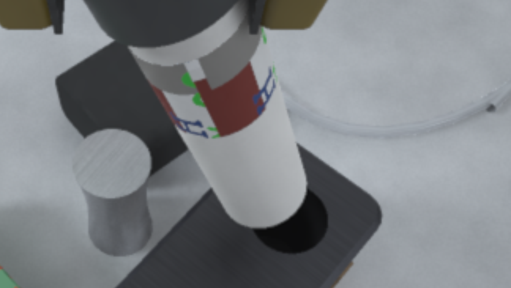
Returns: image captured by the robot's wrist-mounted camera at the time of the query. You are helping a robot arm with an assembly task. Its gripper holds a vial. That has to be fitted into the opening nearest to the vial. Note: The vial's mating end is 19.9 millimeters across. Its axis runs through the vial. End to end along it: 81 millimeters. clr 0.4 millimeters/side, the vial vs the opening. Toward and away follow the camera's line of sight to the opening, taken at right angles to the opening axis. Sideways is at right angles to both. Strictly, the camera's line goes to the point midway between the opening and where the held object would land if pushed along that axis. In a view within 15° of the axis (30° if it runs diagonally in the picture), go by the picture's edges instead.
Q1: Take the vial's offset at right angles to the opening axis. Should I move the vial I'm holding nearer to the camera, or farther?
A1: I should move it farther.

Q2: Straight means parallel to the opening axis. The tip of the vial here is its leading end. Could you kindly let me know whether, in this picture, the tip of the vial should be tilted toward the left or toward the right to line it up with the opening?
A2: The tip should be tilted toward the left.

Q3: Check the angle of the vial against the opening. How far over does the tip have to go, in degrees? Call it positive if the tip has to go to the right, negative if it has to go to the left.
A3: -19°

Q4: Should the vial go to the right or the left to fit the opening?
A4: It should go to the right.
